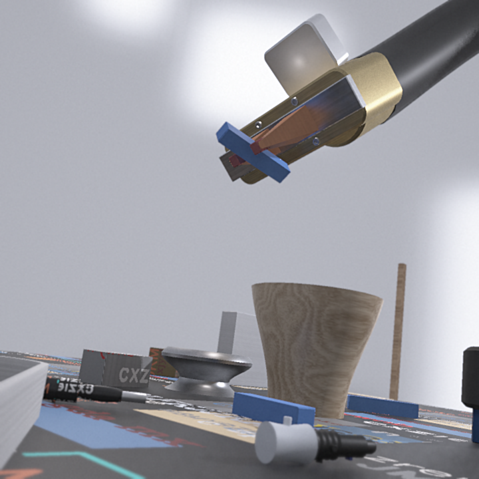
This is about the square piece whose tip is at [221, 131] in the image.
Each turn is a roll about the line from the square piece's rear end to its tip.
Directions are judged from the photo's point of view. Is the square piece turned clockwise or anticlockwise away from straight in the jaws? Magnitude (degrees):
Anticlockwise, 28 degrees
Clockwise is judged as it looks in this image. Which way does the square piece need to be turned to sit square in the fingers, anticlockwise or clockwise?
Clockwise
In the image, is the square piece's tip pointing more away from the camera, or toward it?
Toward
